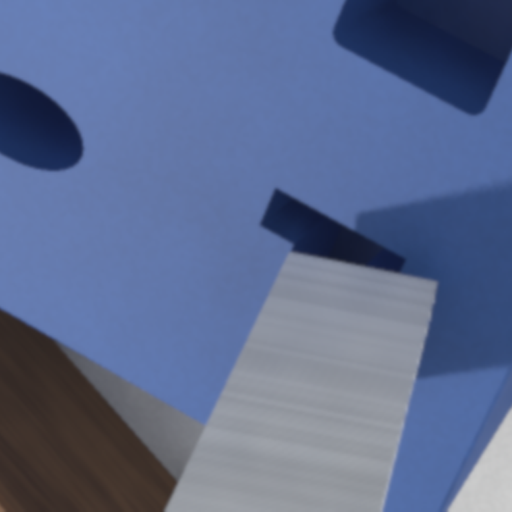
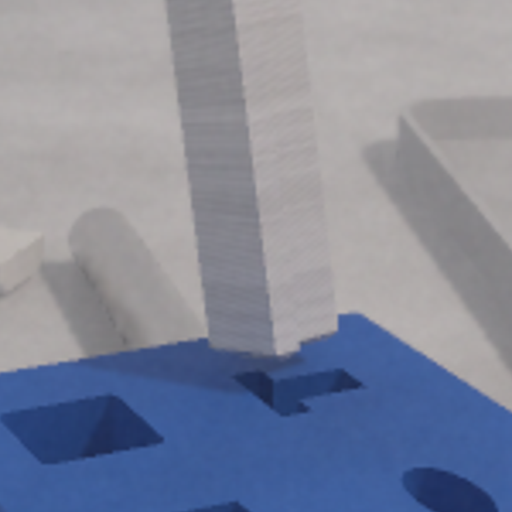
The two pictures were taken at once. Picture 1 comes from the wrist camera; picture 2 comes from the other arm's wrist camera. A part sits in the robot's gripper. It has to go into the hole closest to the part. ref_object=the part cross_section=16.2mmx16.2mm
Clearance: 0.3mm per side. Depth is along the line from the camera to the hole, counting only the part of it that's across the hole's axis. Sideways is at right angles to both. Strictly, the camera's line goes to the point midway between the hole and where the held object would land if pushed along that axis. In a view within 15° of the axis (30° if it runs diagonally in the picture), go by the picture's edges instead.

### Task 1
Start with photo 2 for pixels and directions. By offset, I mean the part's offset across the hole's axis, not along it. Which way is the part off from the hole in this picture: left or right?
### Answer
left
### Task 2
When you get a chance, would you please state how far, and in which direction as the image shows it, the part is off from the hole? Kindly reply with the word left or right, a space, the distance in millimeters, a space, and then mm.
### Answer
left 3 mm
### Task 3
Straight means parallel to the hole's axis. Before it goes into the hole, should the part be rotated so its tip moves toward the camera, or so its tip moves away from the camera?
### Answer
It should be rotated so its tip moves away from the camera.
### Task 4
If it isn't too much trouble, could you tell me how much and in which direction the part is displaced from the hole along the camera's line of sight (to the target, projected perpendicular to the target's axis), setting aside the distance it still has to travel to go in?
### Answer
6 mm away from the camera
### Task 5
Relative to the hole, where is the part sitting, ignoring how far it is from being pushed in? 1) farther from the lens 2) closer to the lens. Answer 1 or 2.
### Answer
1
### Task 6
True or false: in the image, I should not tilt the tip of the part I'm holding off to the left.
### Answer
False
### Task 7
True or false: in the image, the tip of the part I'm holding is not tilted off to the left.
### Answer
True
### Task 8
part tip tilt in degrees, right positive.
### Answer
9
